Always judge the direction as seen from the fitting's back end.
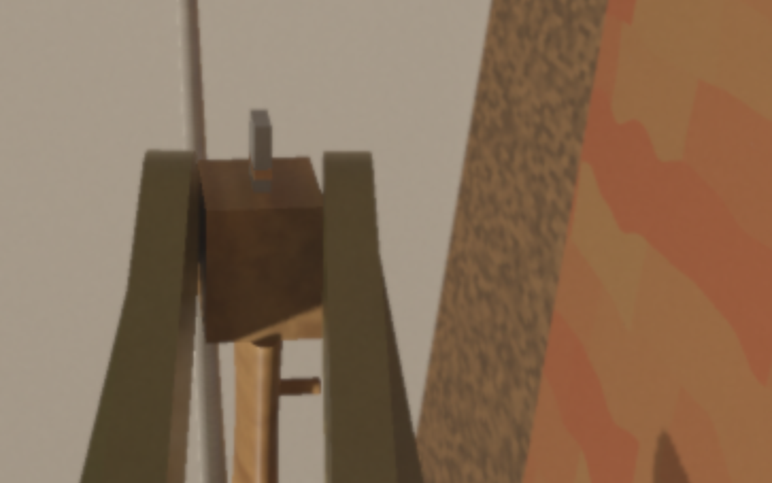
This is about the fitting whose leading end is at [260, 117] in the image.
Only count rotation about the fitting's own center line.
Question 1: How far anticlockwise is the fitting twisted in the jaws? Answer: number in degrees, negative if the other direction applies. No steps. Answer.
-7.3
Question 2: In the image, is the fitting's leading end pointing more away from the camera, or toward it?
toward
